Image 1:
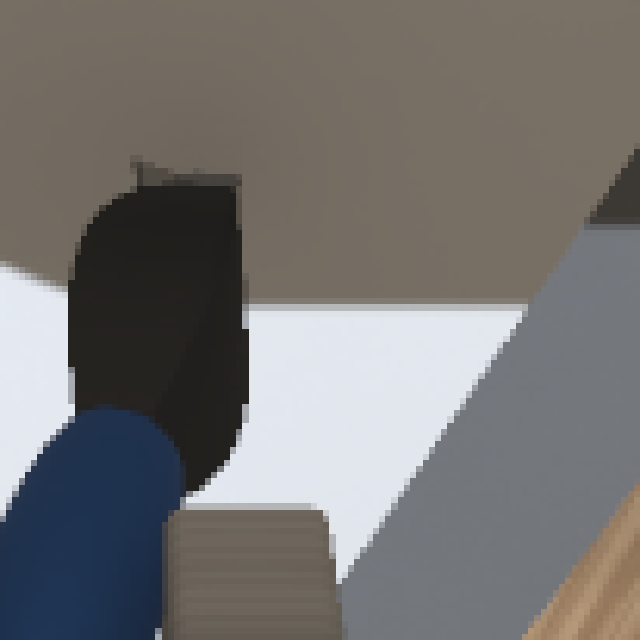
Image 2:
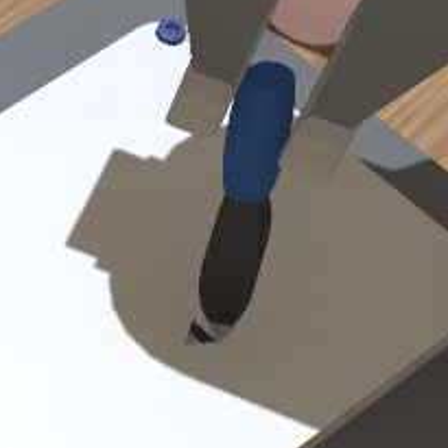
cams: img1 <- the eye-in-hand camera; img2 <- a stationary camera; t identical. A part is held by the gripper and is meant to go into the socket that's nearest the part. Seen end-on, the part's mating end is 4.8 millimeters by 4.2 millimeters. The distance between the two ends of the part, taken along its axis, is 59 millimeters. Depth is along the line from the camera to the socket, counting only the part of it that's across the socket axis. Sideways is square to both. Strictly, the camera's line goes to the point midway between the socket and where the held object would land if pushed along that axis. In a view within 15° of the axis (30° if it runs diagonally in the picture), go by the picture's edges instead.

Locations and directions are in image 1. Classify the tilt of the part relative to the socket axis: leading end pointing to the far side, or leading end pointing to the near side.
Far side

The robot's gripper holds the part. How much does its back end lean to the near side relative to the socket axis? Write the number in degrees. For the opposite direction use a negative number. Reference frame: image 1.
+7.1

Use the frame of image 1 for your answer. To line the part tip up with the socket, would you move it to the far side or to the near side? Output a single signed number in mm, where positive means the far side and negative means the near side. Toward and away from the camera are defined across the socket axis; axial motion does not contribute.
+1

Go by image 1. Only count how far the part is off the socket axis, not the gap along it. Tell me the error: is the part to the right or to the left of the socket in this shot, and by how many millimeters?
To the right, 4 millimeters

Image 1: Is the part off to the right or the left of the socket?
It's off to the right.

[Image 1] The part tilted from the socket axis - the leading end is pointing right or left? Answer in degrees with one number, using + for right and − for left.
+11.9

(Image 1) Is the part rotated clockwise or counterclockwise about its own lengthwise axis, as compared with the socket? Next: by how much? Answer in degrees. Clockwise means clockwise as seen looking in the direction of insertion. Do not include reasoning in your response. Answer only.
Counterclockwise, 30.1°
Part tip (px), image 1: [214, 183]
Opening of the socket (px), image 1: [163, 193]
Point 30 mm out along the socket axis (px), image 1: [181, 474]
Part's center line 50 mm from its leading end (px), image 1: [62, 620]
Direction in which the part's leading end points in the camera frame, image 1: [0.22, -0.38, 0.90]
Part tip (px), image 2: [219, 336]
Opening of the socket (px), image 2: [198, 335]
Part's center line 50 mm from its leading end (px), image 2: [260, 119]
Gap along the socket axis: 1 mm
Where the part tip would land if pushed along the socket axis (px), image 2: [218, 338]
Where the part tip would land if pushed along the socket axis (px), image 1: [214, 179]

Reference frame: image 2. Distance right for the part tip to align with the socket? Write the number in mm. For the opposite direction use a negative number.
-3
